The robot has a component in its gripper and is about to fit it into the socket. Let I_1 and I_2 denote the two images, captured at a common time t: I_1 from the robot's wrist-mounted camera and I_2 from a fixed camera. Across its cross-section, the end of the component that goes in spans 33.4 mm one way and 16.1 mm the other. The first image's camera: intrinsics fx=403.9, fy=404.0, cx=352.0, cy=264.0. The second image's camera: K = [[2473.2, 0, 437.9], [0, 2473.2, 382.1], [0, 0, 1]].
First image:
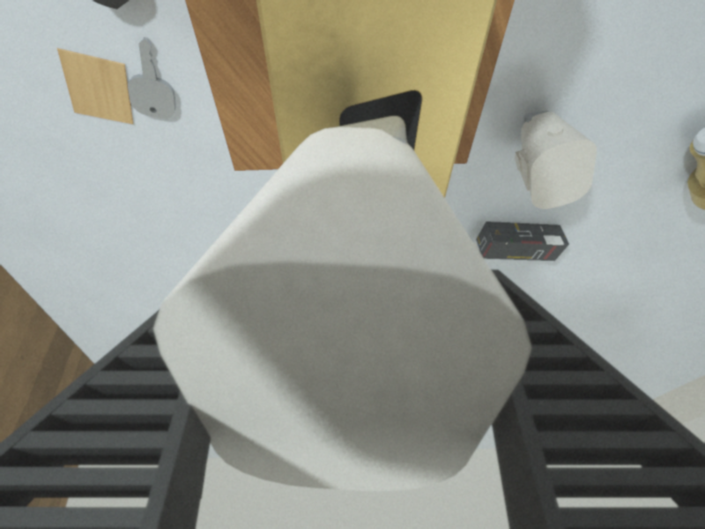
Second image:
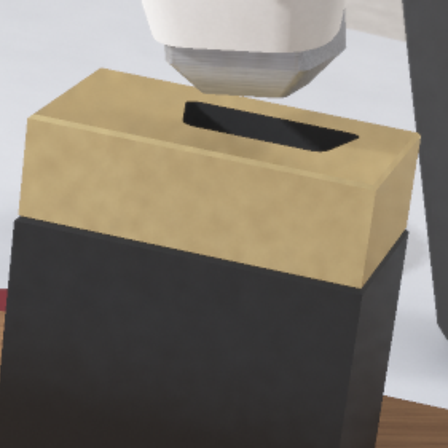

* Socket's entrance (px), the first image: (376, 161)
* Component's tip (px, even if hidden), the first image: (356, 179)
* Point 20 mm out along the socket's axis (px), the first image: (386, 227)
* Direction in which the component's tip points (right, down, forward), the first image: [0.04, -0.70, 0.71]
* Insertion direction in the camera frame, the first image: [-0.06, -0.80, 0.60]
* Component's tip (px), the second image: (249, 87)
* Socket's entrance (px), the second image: (263, 127)
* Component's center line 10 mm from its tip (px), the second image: (246, 34)
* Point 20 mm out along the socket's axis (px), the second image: (277, 22)
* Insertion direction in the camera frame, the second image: [-0.15, 0.92, 0.37]
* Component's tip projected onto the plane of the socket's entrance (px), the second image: (243, 132)
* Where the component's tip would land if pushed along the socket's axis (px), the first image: (353, 153)
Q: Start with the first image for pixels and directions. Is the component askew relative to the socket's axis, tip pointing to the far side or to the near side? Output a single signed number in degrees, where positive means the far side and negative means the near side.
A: 9
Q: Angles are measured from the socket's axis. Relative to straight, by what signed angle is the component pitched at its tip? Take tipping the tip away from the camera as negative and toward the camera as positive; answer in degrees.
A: -9°
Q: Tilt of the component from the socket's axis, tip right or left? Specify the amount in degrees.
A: 5 degrees right
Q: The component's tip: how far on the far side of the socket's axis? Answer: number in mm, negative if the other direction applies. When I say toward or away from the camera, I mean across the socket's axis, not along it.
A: -3.0
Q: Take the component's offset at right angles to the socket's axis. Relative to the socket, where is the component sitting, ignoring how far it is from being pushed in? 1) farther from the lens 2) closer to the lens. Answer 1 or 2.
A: 2
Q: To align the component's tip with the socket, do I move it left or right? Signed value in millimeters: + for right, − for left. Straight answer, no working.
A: 4.8
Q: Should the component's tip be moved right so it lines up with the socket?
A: Yes
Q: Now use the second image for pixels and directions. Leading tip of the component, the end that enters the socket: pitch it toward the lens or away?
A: Toward the lens
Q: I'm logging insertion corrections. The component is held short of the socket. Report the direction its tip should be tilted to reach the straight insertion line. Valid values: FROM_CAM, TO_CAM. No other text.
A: TO_CAM
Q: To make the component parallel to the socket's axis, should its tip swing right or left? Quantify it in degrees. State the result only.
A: 10 degrees left
